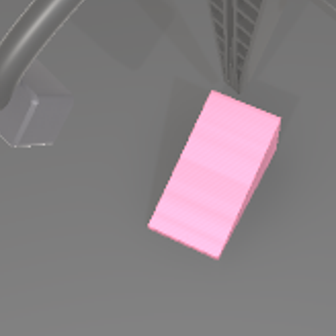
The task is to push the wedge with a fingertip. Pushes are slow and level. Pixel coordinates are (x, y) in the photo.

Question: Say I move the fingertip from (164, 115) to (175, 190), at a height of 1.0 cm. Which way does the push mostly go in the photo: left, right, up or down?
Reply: down

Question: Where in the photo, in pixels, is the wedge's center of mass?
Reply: (223, 162)

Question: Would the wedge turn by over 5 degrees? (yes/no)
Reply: yes
